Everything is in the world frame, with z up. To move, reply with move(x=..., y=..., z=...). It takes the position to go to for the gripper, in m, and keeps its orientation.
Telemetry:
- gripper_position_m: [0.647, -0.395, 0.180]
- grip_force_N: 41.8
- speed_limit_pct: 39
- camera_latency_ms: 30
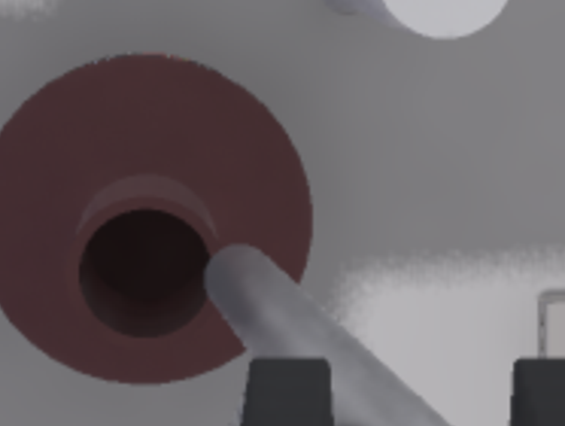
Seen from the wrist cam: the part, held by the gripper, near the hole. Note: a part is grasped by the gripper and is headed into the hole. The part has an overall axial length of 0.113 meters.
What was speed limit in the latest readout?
39%
